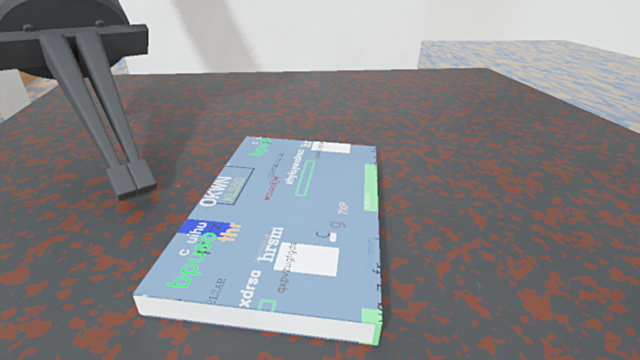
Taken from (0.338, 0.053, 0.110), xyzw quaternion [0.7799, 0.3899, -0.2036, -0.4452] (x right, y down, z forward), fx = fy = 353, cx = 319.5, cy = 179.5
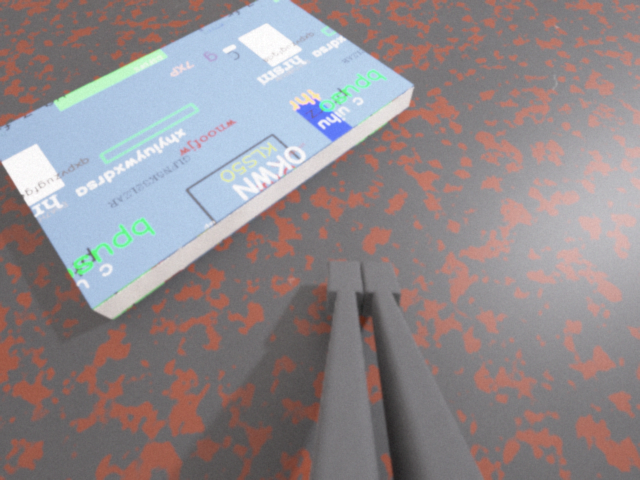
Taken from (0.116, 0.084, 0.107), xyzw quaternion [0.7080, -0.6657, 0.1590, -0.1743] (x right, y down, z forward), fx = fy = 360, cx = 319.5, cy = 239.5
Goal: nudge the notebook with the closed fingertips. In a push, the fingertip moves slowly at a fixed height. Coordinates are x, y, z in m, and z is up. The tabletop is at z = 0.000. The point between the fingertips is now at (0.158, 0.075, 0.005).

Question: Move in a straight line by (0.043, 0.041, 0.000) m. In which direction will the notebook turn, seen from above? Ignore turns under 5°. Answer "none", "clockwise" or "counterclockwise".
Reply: none
